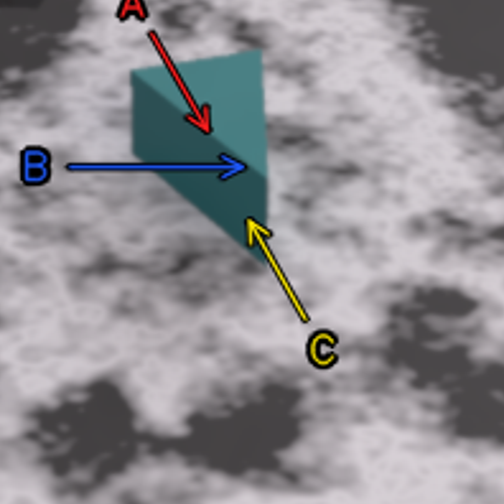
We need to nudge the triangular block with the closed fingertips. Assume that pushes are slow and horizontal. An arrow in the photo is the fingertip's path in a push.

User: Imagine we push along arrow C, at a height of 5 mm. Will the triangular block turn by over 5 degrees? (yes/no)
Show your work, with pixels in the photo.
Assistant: The push goes from (305, 319) to (249, 221).
In the photo, it goes mostly up.
The center of mass is at (219, 140). Projected to the push's height, it's at (218, 167).
The push's line passes through the center of mass.
Pushing up, through the center of mass, slides it with almost no turn.
Answer: no
